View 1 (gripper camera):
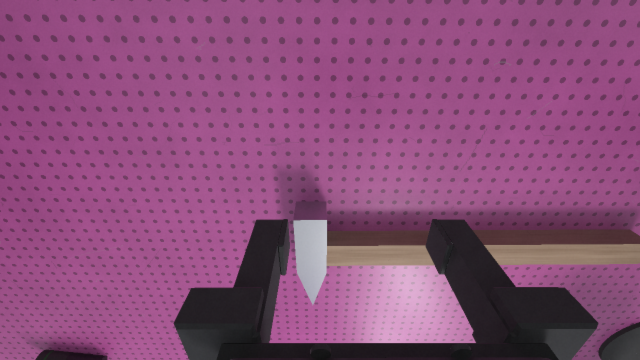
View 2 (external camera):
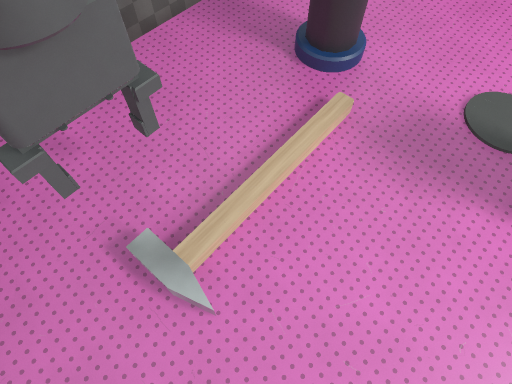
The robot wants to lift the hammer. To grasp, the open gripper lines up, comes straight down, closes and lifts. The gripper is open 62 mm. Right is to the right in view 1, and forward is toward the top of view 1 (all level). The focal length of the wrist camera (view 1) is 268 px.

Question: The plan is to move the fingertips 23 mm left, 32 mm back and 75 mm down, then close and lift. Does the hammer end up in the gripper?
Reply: Yes

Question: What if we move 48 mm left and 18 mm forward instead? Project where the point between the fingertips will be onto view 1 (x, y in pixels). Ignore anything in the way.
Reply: (246, 198)

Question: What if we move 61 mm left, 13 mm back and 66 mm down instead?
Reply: (256, 185)

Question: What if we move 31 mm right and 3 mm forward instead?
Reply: (429, 228)

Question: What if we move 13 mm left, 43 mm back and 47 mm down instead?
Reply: (326, 237)
